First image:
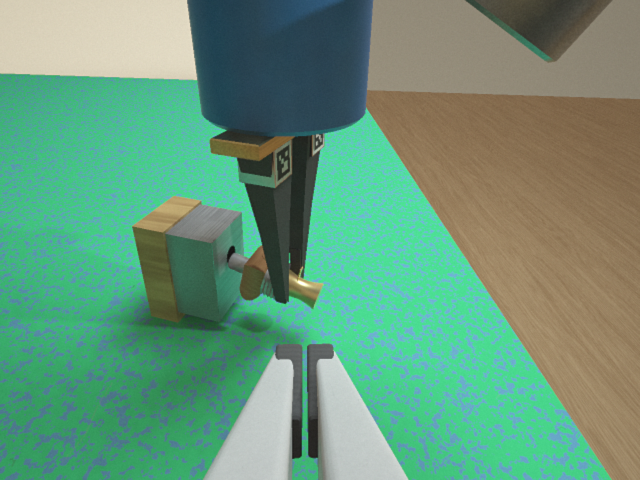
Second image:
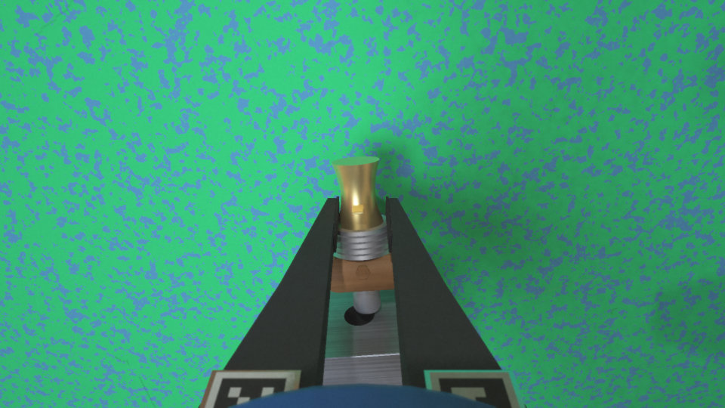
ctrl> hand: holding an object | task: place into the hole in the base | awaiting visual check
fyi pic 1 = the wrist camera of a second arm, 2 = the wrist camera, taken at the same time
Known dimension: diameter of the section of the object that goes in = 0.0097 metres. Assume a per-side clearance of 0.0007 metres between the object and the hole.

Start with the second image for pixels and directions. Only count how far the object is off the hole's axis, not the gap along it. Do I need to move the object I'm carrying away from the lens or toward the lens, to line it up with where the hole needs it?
I need to move it toward the lens.

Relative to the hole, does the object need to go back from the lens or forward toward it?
Forward toward the lens, 1.0 mm.

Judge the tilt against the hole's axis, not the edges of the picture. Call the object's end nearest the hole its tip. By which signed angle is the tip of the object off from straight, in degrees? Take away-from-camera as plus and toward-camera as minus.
-13°

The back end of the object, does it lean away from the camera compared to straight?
Yes

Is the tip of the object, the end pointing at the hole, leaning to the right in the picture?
No

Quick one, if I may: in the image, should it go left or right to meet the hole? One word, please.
left

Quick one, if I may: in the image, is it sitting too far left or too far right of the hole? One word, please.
right

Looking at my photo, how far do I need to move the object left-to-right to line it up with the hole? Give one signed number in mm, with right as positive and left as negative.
-3.2 mm
